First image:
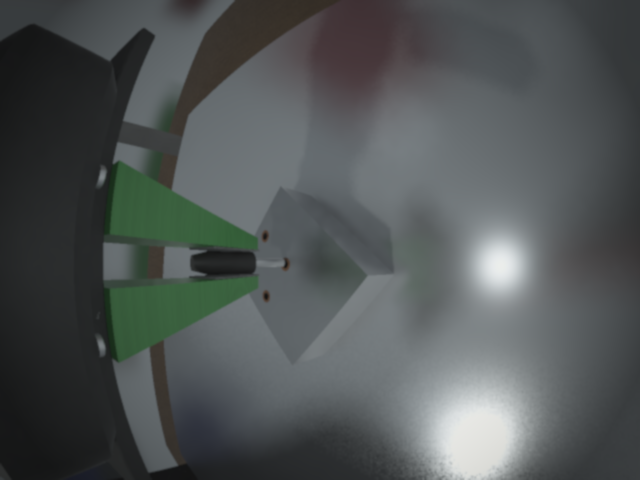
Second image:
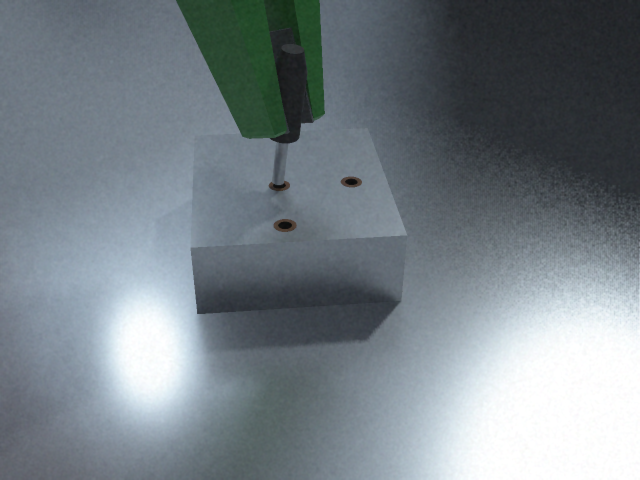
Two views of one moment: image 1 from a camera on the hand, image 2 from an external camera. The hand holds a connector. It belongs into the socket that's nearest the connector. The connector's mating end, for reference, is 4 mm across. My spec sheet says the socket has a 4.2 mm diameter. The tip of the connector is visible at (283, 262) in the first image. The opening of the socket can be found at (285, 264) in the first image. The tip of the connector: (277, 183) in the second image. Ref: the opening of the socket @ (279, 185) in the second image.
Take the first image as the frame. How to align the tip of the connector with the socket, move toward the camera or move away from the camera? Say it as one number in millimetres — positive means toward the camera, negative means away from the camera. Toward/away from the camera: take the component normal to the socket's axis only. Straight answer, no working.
0

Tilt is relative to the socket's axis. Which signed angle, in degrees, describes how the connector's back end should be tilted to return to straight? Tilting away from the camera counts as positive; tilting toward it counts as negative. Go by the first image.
-7°

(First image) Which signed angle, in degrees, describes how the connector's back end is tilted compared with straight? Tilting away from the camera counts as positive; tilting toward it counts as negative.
+7°

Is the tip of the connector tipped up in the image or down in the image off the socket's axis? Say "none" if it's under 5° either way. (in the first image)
none
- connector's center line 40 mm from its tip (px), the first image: (206, 262)
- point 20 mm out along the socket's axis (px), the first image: (252, 263)
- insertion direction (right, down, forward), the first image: [0.66, 0.09, 0.75]
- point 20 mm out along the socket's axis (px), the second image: (278, 130)
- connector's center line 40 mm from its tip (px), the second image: (290, 69)
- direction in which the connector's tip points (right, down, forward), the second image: [-0.13, 0.79, 0.60]
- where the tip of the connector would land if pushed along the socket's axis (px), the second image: (277, 186)
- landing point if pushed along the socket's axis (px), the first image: (285, 262)

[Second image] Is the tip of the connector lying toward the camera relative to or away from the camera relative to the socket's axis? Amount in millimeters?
toward, 1 mm
